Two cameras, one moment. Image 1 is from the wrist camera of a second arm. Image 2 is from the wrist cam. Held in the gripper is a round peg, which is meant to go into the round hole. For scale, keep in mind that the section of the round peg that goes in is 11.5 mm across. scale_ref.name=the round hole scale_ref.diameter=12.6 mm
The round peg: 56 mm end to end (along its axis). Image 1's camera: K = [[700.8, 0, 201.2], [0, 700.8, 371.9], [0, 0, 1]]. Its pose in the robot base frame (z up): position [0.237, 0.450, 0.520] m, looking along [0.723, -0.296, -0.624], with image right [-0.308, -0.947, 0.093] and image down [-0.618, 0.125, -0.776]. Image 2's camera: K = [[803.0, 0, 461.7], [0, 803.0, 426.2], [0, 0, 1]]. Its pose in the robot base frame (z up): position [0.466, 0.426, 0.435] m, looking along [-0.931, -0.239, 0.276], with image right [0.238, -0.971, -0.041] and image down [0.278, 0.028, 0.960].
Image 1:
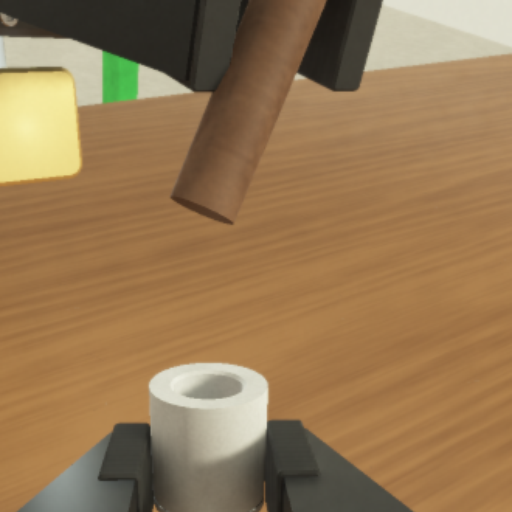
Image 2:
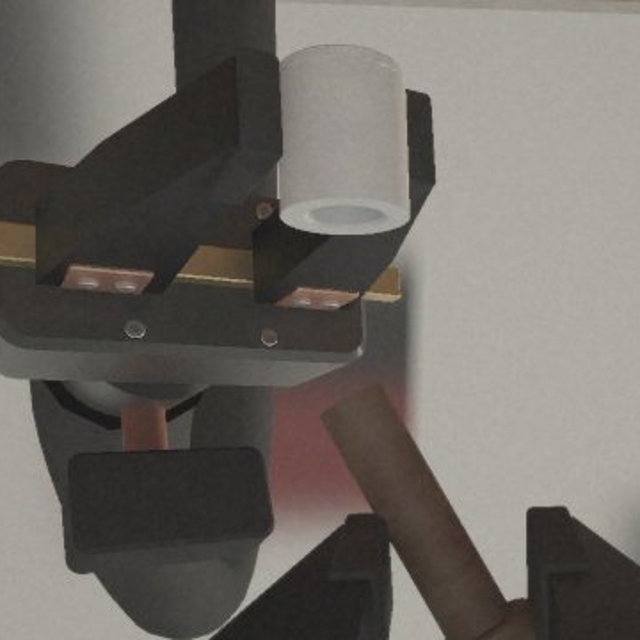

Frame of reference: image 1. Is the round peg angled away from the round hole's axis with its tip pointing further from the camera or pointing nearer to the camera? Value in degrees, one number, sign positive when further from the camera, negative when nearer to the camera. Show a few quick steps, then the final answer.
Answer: If it were straight, the round peg would be seen about 81° from end-on
It's seen about 97° from end-on
Its tail end leans 97 - 81 = 16° further from the camera, so its tip points nearer to the camera
Final answer: -16
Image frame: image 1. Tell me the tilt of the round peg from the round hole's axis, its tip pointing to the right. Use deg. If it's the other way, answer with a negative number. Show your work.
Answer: Tip at (201, 210)
30 mm back along its center line: (273, 37)
If it were straight, that would be at (200, 8)
The difference has a component of 75.0 px to the right
At about 6.4 px/mm, that's 75.0 / 6.4 = 11.7 mm
Its tail end leans asin(11.7 / 30) = 23° that way, so its tip points to the left
Final answer: -23
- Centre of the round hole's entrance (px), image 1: (208, 383)
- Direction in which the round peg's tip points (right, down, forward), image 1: [-0.39, 0.92, 0.09]
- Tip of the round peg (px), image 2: (350, 400)
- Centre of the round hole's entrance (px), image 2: (345, 217)
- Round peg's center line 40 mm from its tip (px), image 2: (473, 614)
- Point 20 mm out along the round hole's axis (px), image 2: (349, 337)
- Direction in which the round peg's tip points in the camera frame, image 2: [-0.50, -0.87, 0.03]
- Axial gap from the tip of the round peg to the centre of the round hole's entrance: 30.5 mm
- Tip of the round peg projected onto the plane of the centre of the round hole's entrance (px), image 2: (344, 214)
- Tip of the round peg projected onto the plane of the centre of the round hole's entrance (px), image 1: (203, 380)
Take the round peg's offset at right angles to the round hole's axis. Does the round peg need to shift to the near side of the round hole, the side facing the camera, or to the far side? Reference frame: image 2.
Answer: far
